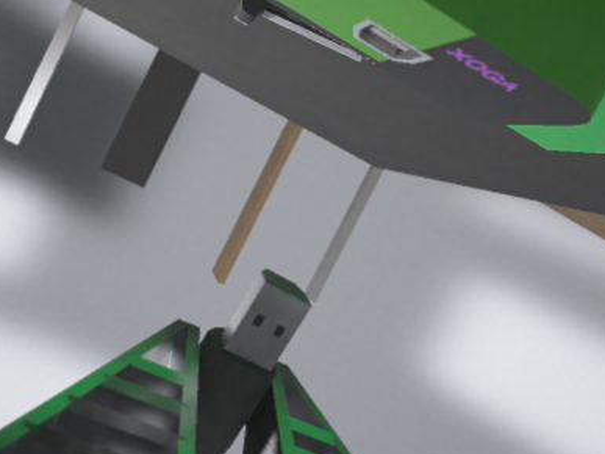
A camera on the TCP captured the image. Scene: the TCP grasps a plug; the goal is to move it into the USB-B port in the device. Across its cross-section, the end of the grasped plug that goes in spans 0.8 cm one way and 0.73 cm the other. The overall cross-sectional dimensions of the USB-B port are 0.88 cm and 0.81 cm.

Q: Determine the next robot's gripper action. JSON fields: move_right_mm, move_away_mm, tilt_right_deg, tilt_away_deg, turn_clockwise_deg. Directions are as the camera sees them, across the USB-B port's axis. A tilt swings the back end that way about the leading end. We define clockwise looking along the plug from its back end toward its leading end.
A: {"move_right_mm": -2.7, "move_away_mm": -1.4, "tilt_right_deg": 5, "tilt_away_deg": -5, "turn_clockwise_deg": 0}

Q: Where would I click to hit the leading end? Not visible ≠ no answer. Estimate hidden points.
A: [285, 283]

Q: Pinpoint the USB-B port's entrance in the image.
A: [386, 44]

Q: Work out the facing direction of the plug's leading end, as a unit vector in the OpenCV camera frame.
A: [0.51, -0.85, -0.14]

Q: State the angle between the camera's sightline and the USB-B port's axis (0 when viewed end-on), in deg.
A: 73.0 deg

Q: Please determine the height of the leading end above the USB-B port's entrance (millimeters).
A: 37.6 mm

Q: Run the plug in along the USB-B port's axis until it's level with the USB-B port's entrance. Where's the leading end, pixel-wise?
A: [402, 54]
